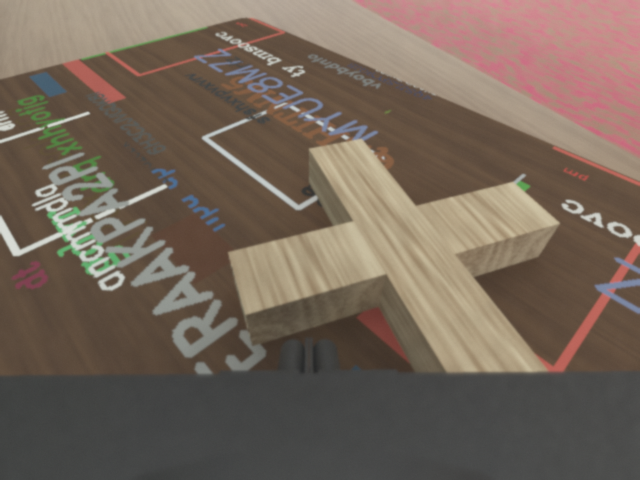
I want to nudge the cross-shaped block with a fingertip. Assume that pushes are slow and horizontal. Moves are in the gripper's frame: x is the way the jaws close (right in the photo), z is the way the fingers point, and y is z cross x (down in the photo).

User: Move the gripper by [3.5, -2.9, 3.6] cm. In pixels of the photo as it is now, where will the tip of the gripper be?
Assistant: [403, 246]

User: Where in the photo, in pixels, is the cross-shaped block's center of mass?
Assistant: [397, 254]

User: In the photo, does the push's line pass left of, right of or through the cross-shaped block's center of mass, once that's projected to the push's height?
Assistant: Through it

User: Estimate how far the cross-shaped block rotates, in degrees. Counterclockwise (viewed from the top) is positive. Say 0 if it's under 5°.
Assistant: 0

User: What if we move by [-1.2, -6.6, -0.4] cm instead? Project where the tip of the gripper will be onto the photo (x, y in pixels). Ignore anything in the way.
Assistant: [261, 121]

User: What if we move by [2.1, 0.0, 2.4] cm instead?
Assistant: [368, 330]

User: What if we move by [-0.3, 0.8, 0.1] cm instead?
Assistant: [296, 386]

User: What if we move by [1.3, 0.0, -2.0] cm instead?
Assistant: [361, 398]
